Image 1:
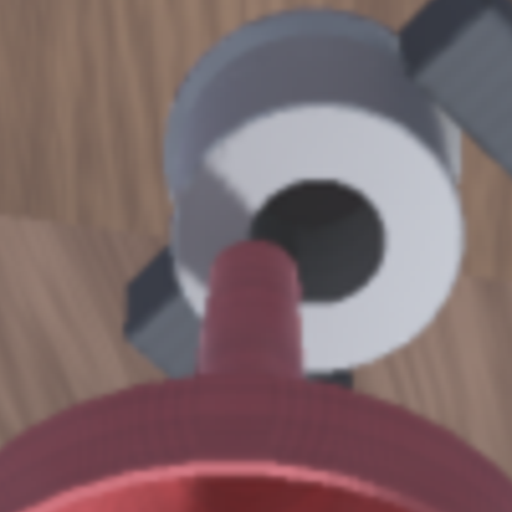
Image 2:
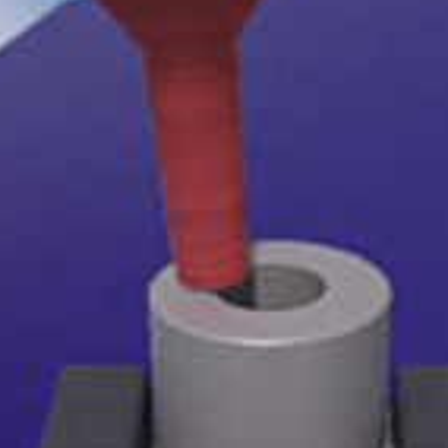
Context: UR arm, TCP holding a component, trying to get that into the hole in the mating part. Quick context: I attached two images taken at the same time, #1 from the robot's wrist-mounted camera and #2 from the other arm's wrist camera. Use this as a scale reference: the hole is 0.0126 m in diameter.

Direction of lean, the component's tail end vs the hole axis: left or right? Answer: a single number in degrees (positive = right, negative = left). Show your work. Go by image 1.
Tip at x=253, y=279
30 mm back along its center line: x=247, y=465
If it were straight, that would be at x=252, y=439
The difference has a component of 6.4 px left
At about 12.65 px/mm, that's 6.4 / 12.65 = 0.5 mm
Its tail end leans asin(0.5 / 30) = 1° that way, so its tip points right
Answer: -1
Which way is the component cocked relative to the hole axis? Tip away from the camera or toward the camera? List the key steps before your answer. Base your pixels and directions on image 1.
Tip at x=253, y=279
30 mm back along its center line: x=247, y=465
If it were straight, that would be at x=252, y=439
The difference has a component of 26.1 px away from the camera
At about 11.02 px/mm, that's 26.1 / 11.02 = 2.4 mm
Its tail end leans asin(2.4 / 30) = 5° that way, so its tip points toward the camera
Answer: toward
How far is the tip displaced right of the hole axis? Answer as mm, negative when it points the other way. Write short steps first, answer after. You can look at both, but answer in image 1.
Tip at x=253, y=279, hole at x=317, y=242
Gap along the axis ≈ 0.9 mm
Pushed straight in, it lands at x=253, y=274
Its miss has a component of 64.8 px left
Scale that way ≈ 11.0 px/mm
Offset = 64.8 / 11.0 = 5.9 mm
Answer: -5.9
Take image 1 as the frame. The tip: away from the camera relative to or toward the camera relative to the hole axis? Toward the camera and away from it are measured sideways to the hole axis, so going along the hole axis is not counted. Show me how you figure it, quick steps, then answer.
Image 1: tip at x=253, y=279, hole at x=317, y=242
Image 2: tip at x=212, y=272, hole at x=269, y=286
Let g be the gap along the axis, d the offset away from image 1's camera, and s the offset to the right in image 1
s ≈ -5.9 mm
In image 1 it looks 2.9 mm out along the axis: 0.41 g + 0.91 d + 0.03 s = 2.9
In image 2 it looks 1.6 mm out along the axis: 0.91 g - 0.3 d - 0.29 s = 1.6
Solving: g = 0.9 mm, d = 3.0 mm
Answer: away
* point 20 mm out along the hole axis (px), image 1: x=323, y=341
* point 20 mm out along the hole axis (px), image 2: x=268, y=108
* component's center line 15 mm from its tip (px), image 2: x=199, y=144
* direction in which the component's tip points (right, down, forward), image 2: [0.07, 0.88, 0.47]
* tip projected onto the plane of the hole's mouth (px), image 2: x=213, y=279
